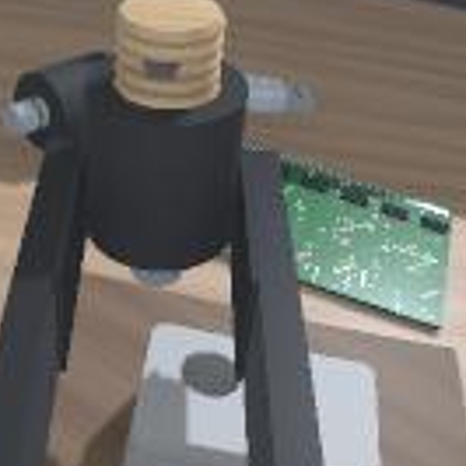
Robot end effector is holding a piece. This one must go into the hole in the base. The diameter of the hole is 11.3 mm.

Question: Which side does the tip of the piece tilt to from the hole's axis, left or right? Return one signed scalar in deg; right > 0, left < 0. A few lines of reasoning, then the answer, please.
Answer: Tip at (156, 269)
50 mm back along its center line: (170, 21)
If it were straight, that would be at (210, 26)
The difference has a component of 39.2 px left
At about 6.52 px/mm, that's 39.2 / 6.52 = 6.0 mm
Its tail end leans asin(6.0 / 50) = 7° that way, so its tip points right
=> 7
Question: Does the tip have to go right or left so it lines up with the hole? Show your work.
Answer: Tip at (156, 269), hole at (210, 373)
Gap along the axis ≈ 12.4 mm
Pushed straight in, it lands at (146, 316)
Its miss has a component of 77.4 px left
Scale that way ≈ 5.28 px/mm
Offset = 77.4 / 5.28 = 14.7 mm
=> Right
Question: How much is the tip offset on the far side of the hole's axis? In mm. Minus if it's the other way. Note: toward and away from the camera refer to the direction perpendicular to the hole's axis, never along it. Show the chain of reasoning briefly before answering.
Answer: Tip at (156, 269), hole at (210, 373)
Gap along the axis ≈ 12.4 mm
Pushed straight in, it lands at (146, 316)
Its miss has a component of 39.6 px away from the camera
Scale that way ≈ 3.75 px/mm
Offset = 39.6 / 3.75 = 10.6 mm
=> 10.6
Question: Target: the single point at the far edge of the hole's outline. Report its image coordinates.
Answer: (215, 352)
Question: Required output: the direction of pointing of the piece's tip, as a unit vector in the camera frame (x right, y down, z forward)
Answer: [-0.06, 0.85, 0.52]
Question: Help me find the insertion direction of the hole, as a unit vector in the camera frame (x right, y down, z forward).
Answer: [-0.18, 0.84, 0.52]
